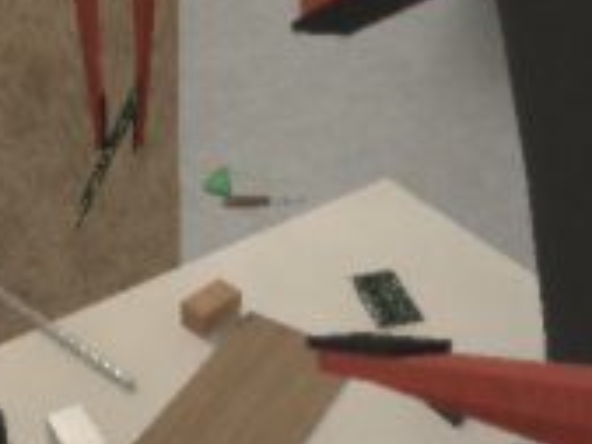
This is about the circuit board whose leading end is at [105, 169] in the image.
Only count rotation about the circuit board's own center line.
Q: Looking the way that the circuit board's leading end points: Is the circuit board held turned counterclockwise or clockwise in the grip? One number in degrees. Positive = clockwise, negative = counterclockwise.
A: -25
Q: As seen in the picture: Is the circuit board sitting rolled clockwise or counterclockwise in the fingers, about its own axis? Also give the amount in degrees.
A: 25 degrees clockwise
